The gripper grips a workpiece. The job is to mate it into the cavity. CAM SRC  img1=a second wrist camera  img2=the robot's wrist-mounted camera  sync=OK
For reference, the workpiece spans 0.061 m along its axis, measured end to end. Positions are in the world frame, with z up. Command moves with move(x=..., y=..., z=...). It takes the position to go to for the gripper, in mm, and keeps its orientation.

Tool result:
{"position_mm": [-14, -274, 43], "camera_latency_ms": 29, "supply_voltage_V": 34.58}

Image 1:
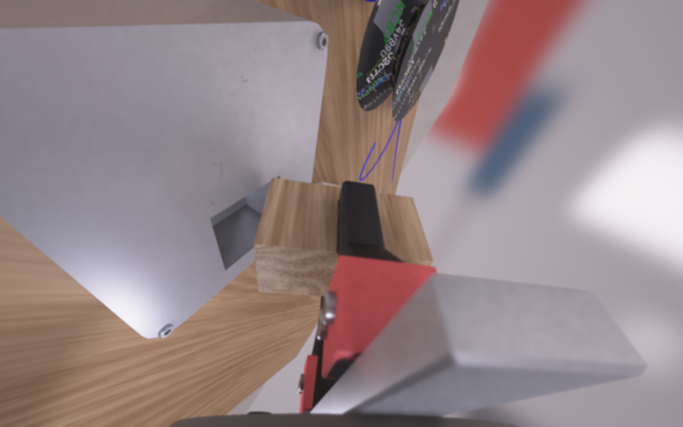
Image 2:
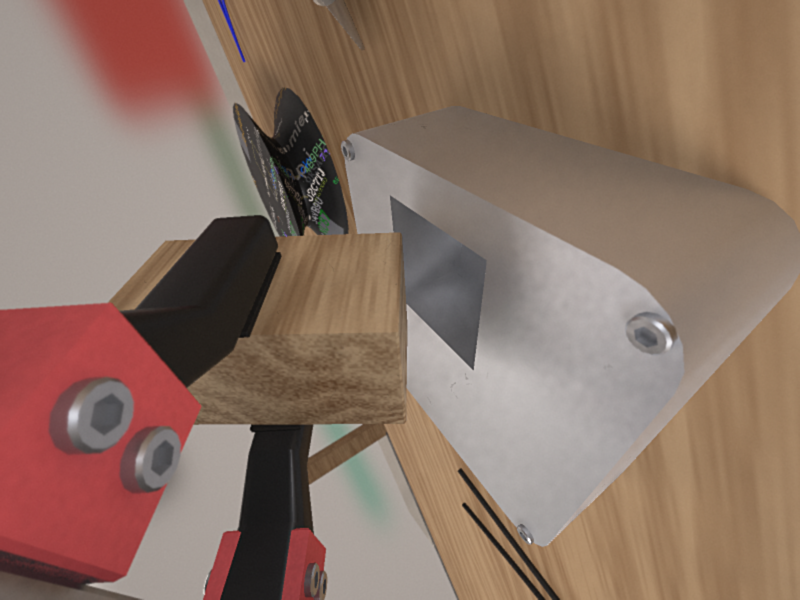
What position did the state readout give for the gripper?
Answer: [-14, -274, 43]
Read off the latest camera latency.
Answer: 29 ms
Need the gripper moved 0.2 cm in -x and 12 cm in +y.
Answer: move(x=-16, y=-154, z=43)
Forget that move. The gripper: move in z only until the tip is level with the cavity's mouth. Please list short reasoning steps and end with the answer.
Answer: Now at [-14, -274, 43]
Move by [0, 0, -11]
x: -14 + 0 = -14
y: -274 + 0 = -274
z: 43 - 11 = 32
Answer: move(x=-14, y=-274, z=32)
